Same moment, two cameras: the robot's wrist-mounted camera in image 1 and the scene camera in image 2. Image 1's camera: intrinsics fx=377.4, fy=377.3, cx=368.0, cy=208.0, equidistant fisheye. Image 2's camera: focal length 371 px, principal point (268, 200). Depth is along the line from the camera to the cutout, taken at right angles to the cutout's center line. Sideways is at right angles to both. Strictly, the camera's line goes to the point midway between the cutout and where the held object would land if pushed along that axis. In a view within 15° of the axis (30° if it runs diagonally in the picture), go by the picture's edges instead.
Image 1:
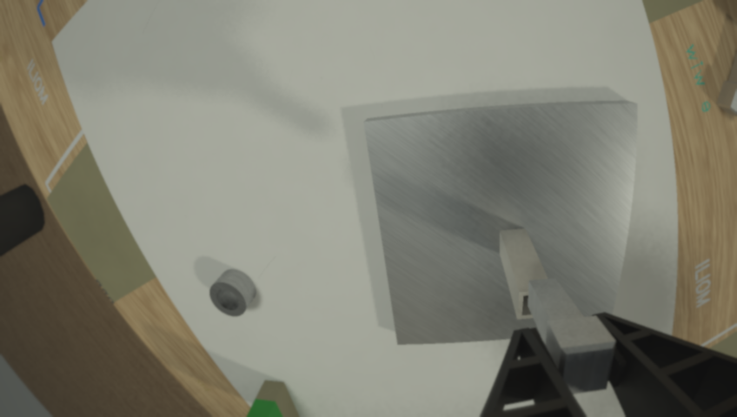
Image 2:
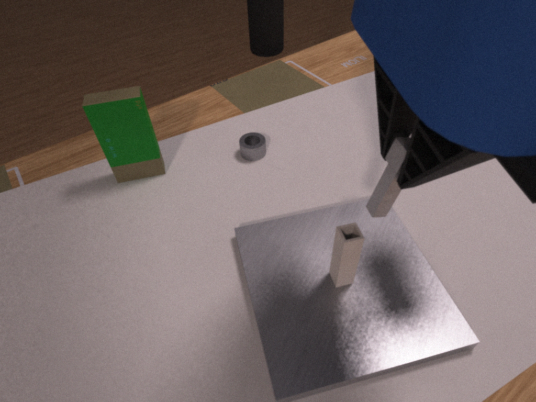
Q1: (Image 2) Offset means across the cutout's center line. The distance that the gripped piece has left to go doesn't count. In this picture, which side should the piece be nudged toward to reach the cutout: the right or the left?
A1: It should be nudged toward the left.
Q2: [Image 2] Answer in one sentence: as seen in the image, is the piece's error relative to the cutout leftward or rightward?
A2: Its error is rightward.
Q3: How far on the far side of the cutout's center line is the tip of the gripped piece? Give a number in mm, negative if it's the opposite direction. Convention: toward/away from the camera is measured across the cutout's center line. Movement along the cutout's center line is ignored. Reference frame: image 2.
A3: 9.1
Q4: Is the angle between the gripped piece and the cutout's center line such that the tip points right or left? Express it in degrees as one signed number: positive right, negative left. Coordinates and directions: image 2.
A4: -11.1
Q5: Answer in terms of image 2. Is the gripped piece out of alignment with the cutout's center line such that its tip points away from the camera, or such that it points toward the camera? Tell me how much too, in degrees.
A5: toward, 8.9°
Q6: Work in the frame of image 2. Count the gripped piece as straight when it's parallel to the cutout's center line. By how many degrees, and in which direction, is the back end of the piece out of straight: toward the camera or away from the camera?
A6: 8.9°, away from the camera
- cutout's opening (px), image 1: (534, 304)
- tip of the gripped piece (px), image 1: (541, 291)
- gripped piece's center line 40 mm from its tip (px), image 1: (577, 354)
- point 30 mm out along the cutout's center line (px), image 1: (552, 363)
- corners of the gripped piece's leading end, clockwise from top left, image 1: (528, 279), (554, 277), (553, 303), (527, 305)
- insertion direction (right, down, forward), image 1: [0.16, -0.39, 0.91]
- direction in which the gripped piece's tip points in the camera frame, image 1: [0.21, -0.15, 0.97]
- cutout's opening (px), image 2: (350, 232)
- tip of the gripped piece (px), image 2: (375, 212)
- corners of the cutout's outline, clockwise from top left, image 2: (339, 228), (354, 224), (360, 236), (345, 240)
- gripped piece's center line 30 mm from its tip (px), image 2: (397, 171)
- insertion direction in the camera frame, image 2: [0.04, 0.68, 0.73]
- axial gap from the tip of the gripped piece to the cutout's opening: 11.8 mm
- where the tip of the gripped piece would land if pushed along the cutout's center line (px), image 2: (371, 225)
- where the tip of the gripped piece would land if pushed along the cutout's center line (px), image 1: (533, 272)
